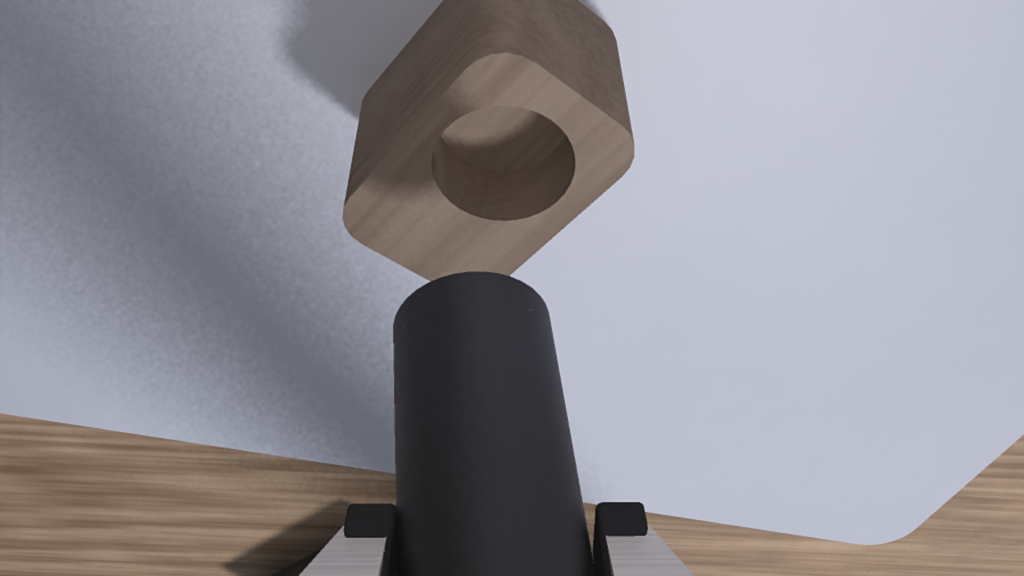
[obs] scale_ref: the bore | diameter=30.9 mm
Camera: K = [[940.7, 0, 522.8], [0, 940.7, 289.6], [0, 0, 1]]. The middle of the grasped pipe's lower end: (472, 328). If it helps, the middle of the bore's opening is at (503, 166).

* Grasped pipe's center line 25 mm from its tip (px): (482, 433)
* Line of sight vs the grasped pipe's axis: 47°
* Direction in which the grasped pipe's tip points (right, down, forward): [-0.11, -0.70, 0.70]
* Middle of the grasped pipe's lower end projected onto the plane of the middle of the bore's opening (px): (475, 200)
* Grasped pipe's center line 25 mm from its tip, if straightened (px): (469, 434)
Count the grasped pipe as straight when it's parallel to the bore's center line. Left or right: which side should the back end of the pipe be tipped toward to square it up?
Left
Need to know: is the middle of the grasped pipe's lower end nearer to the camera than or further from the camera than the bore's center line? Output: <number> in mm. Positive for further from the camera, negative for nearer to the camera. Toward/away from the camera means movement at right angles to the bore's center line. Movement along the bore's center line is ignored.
9.4
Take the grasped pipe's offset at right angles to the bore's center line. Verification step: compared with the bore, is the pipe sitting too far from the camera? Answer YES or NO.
YES
